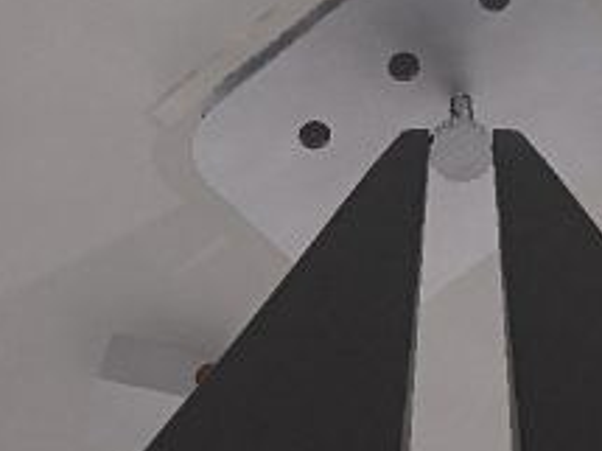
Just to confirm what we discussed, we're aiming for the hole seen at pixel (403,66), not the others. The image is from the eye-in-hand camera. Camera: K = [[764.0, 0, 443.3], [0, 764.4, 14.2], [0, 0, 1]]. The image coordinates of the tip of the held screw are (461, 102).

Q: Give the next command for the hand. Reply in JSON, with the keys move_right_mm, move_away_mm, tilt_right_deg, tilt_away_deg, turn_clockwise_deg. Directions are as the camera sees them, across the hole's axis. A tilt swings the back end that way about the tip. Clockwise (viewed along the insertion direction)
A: {"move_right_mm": -9.2, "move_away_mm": -10.8, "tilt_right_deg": 9, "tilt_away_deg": 1, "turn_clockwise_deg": 0}
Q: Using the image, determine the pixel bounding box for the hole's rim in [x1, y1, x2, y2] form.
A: [387, 51, 419, 81]
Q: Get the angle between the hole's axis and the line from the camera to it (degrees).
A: 23°
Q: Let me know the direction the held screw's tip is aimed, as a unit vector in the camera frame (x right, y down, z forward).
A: [0.02, -0.36, 0.93]
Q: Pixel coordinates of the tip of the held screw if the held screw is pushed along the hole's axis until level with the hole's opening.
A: (460, 99)
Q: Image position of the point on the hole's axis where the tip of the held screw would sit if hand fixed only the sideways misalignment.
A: (404, 69)
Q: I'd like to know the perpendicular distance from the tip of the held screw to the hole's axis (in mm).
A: 14 mm
